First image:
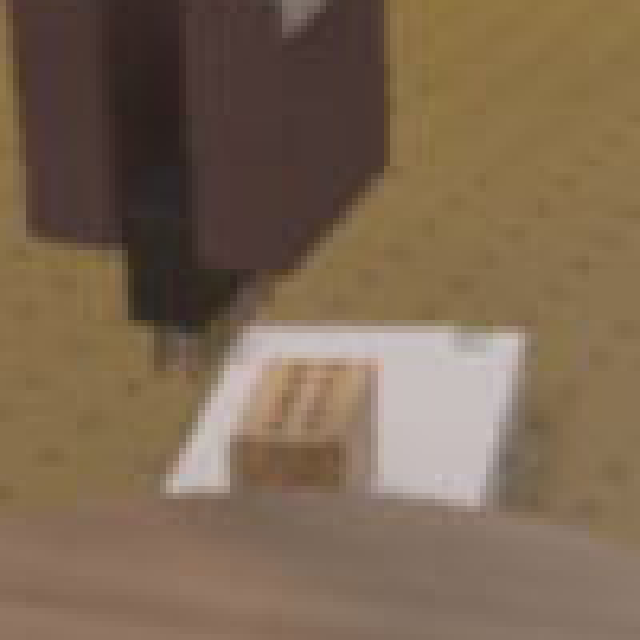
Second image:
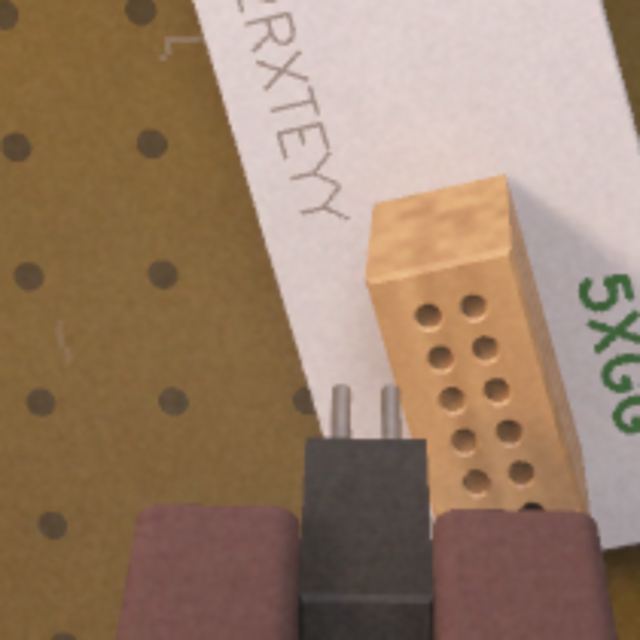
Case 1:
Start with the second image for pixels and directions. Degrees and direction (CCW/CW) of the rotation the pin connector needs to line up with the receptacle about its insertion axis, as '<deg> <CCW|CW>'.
16 CCW
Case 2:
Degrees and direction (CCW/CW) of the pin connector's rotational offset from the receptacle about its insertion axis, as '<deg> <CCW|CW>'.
16 CW
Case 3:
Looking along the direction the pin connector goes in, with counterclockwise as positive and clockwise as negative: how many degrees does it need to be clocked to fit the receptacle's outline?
16°
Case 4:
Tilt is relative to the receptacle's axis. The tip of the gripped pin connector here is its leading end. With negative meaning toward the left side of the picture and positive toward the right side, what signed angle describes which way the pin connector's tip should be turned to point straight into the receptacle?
+4°
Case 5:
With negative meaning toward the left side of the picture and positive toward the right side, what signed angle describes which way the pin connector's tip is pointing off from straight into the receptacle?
-4°
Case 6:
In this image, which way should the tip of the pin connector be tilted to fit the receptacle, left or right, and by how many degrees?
Right, 4 degrees
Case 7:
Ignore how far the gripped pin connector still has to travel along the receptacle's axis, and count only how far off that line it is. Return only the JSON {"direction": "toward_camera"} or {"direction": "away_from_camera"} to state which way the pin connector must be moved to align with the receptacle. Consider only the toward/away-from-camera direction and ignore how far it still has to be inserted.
{"direction": "toward_camera"}
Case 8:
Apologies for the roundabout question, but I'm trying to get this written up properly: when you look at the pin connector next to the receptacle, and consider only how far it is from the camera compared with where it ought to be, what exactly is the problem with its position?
It's too far from the camera
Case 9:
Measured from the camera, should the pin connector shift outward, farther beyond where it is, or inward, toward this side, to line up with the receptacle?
Inward
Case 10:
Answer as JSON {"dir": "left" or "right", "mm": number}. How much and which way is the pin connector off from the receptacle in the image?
{"dir": "left", "mm": 8.4}
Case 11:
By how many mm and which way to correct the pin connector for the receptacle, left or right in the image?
8.4 mm right
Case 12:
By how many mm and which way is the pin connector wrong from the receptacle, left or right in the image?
8.4 mm left
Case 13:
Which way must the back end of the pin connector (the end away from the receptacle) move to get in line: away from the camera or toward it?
Toward it
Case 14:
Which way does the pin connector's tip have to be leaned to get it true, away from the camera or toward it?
Away
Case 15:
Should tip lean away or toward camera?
away
